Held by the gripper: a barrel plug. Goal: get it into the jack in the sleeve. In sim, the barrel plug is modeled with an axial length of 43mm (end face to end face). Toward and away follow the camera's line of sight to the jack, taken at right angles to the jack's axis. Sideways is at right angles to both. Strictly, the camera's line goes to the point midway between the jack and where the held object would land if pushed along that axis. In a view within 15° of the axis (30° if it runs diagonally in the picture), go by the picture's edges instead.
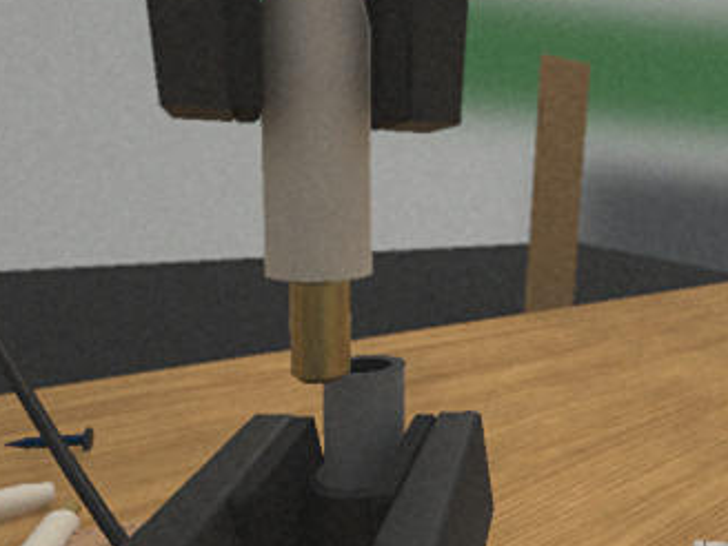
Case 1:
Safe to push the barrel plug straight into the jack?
No. Move the barrel plug 4.2 mm right and 4.0 mm farther from the camera. Then slide it straight in.
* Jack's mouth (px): (364, 365)
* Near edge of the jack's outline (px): (365, 373)
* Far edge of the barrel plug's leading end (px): (321, 373)
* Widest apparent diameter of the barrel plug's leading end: 42 px
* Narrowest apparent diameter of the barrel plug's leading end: 11 px
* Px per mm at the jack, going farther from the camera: 2.5
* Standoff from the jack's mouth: 0.1 mm
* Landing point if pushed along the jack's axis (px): (321, 379)
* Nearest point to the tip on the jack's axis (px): (364, 364)
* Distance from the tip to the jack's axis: 5.8 mm
